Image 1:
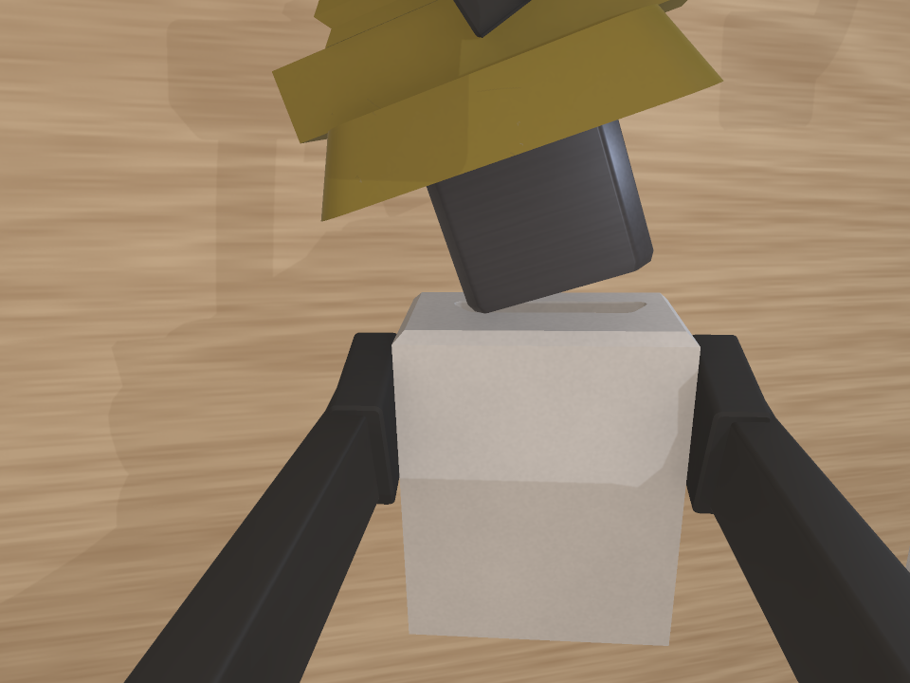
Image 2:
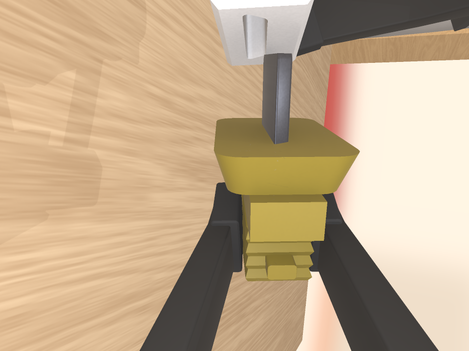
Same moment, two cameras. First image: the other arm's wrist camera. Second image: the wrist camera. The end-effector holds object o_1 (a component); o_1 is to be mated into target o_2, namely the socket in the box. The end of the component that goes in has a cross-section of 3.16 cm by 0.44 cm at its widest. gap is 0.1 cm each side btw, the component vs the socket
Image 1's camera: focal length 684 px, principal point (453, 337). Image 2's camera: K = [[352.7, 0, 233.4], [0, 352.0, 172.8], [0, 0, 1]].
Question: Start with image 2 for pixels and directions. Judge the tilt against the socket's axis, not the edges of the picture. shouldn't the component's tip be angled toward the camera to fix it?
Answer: no

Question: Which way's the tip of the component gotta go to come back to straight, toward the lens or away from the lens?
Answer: Away

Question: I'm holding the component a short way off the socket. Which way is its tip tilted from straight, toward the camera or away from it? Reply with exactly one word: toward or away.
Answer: toward

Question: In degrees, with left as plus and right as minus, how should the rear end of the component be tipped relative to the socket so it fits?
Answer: -3.2°

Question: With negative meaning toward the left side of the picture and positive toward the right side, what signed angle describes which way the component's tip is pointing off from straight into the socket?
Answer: +3.2°

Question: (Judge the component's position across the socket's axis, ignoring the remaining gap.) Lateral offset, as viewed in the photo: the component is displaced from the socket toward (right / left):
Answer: Right

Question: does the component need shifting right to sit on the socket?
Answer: no

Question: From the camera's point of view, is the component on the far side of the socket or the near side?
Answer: The near side
